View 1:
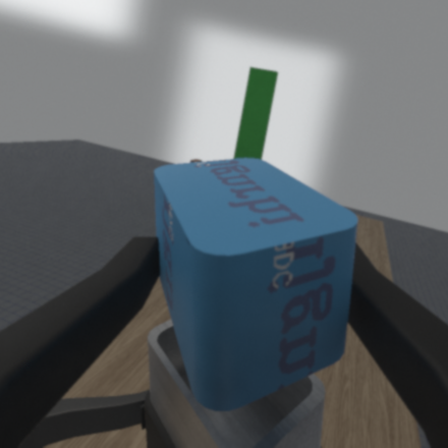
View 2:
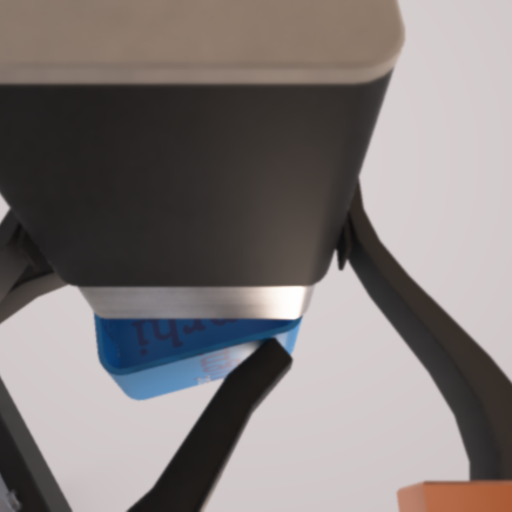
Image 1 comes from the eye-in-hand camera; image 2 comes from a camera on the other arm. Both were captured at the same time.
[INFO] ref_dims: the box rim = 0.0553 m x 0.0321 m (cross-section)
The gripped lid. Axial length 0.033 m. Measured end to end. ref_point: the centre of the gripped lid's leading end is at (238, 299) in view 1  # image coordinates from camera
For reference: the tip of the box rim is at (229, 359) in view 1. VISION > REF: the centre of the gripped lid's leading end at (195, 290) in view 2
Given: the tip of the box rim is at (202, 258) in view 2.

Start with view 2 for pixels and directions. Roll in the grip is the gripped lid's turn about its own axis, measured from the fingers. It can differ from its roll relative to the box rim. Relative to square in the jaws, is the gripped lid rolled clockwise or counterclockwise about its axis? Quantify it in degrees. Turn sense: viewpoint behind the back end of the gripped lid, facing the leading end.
25° counterclockwise
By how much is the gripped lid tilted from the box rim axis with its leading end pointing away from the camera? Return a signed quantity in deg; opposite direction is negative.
0
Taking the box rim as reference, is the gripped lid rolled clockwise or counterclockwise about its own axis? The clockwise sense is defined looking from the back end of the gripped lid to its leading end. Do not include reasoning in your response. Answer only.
Clockwise
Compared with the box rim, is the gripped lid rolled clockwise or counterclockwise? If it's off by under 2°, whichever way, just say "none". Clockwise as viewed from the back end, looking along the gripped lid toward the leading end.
Clockwise
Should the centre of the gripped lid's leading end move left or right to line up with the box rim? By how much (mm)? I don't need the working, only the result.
3.6 mm right
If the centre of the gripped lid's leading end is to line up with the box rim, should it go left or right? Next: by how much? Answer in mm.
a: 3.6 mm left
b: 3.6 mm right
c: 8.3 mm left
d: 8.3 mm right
b
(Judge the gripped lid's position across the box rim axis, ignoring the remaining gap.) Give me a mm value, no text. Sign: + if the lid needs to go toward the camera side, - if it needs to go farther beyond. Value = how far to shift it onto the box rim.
0.9
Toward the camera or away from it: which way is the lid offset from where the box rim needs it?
Away
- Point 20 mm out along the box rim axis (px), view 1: (230, 302)
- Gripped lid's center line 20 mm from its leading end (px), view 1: (239, 235)
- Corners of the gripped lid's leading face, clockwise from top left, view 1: (154, 260), (255, 239), (358, 353), (201, 426)
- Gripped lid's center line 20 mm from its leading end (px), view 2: (199, 313)
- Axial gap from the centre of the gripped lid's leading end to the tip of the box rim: 23.3 mm
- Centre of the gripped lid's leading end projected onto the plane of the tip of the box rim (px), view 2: (188, 257)
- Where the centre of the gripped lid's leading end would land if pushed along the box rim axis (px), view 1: (237, 366)
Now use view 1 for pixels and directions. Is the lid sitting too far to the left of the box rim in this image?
No
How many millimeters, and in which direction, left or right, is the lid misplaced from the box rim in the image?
2.3 mm, right
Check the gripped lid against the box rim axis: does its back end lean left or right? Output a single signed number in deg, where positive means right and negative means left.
0
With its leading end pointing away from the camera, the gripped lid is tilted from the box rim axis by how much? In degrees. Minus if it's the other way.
0
